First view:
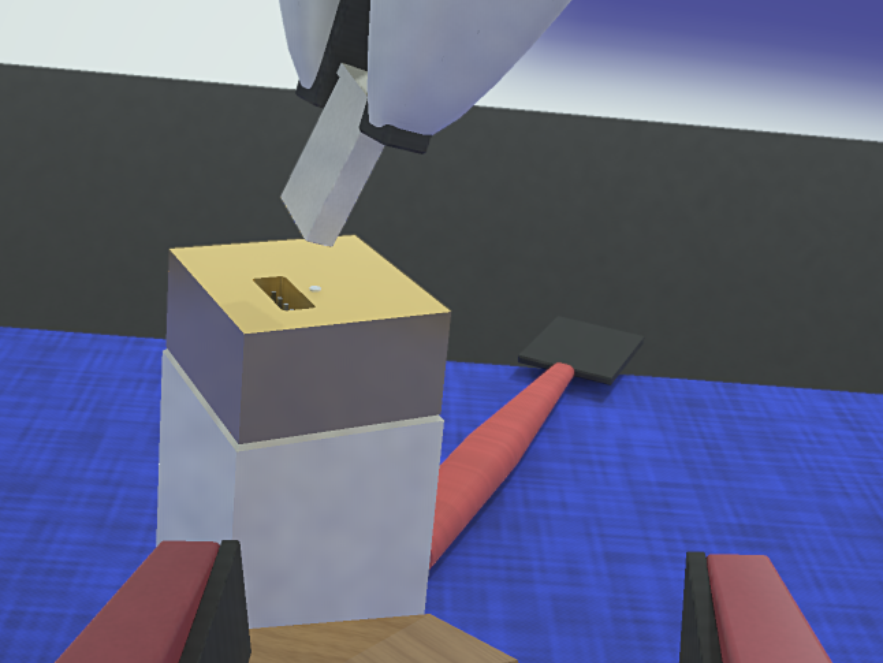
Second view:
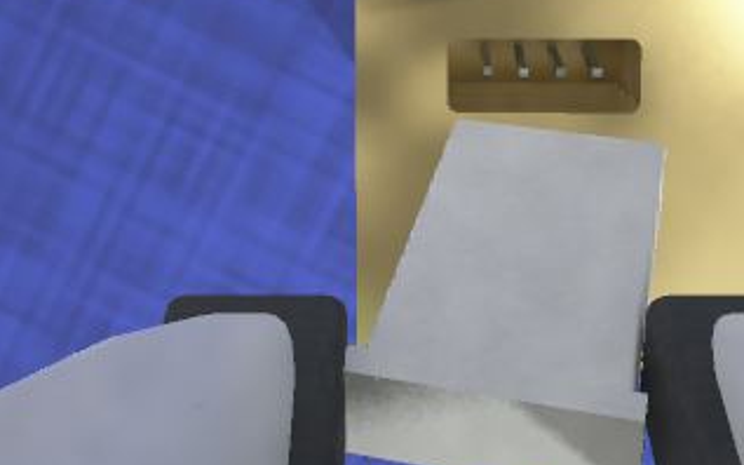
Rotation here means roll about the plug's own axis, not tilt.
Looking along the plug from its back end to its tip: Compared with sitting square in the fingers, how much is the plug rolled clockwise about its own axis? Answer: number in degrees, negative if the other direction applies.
-1
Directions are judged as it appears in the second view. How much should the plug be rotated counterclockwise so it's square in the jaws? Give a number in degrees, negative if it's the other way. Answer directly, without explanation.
-1
